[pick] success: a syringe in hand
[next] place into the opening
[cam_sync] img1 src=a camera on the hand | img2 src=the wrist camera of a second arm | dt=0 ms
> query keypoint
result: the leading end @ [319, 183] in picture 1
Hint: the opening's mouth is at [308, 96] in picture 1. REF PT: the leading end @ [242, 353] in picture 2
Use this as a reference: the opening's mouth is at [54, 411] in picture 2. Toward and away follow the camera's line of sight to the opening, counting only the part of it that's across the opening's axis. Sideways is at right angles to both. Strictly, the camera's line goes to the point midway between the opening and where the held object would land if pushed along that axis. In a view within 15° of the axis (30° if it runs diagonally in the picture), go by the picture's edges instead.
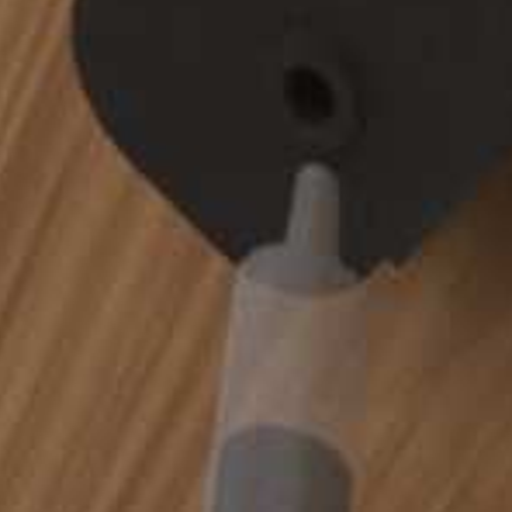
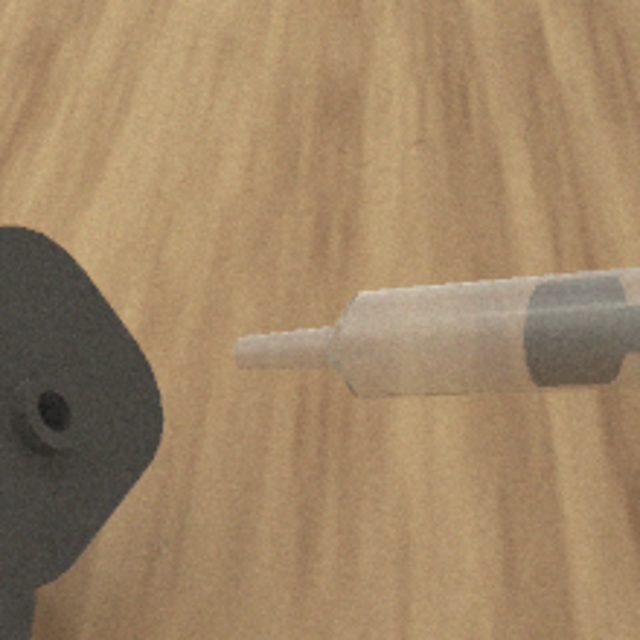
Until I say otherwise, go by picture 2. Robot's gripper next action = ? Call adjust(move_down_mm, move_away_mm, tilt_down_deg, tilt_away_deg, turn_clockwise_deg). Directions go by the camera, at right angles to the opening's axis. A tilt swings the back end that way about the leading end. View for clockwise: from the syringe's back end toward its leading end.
adjust(-4.3, -6.8, -21, 0, 0)

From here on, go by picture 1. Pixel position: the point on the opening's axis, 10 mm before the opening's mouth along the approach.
[269, 127]

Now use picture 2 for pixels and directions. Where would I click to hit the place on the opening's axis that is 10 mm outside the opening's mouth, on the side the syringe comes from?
[115, 376]

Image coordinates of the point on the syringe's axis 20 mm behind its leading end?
[421, 342]

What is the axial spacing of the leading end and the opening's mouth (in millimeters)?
20.8

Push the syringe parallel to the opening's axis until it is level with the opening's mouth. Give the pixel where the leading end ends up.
[108, 426]

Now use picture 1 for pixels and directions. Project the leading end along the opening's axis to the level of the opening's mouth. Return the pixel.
[393, 112]
